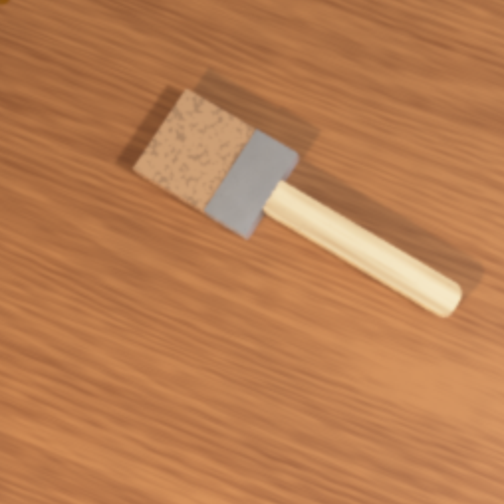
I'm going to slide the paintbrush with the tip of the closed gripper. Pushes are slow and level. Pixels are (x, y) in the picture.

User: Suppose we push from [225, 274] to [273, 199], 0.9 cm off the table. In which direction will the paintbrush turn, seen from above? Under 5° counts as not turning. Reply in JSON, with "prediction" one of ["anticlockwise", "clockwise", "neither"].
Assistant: {"prediction": "neither"}
